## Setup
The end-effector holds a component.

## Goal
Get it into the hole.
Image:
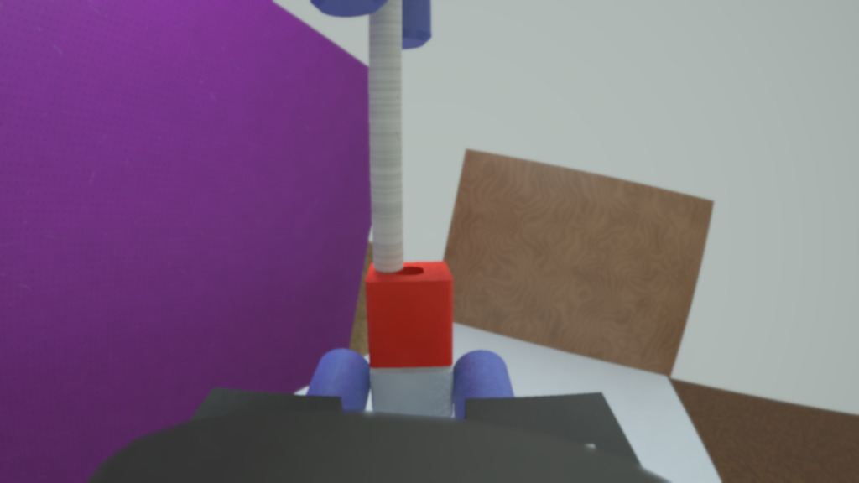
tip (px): [388, 266]
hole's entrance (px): [408, 270]
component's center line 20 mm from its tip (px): [386, 169]
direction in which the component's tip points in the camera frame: [0.00, 0.95, 0.32]
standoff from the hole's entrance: 0.10 cm
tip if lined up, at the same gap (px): [408, 265]
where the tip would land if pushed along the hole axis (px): [388, 271]
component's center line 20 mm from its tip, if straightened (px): [386, 167]
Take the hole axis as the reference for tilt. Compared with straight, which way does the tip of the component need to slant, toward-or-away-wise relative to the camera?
Toward the camera
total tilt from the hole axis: 11 degrees
